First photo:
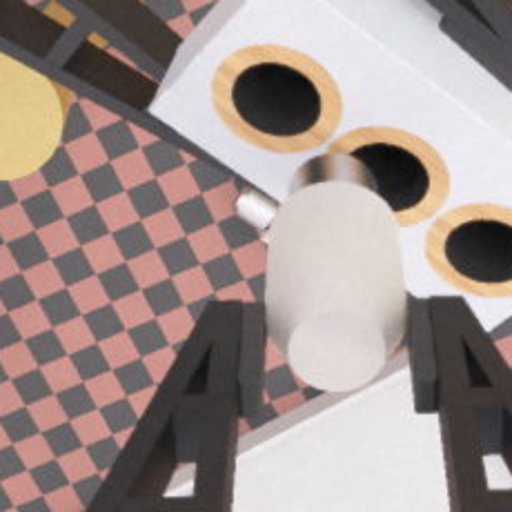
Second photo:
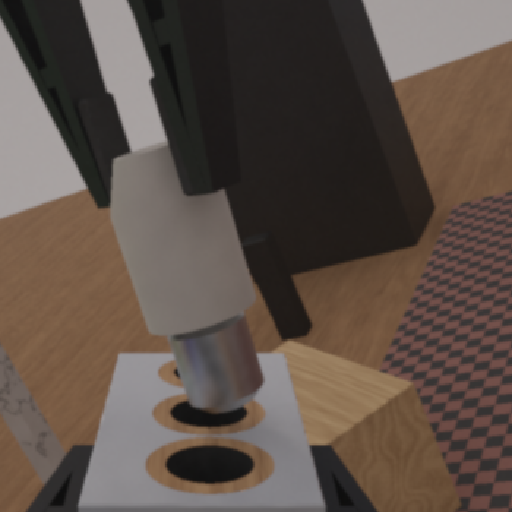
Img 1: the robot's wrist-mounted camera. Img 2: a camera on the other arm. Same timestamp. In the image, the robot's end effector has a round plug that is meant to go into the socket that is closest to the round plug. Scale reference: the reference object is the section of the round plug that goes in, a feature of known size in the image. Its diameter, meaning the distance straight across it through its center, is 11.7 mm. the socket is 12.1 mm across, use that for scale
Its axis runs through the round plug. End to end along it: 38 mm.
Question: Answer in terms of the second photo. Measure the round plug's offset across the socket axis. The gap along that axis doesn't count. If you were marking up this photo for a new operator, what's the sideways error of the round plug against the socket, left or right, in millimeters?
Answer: Right, 3 mm

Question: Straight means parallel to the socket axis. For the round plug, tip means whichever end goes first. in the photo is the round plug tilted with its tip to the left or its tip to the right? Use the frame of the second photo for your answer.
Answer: right

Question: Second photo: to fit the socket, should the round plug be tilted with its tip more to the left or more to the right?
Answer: left

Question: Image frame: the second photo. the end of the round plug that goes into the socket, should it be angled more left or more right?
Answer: left

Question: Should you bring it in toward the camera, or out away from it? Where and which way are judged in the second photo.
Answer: Out away from it
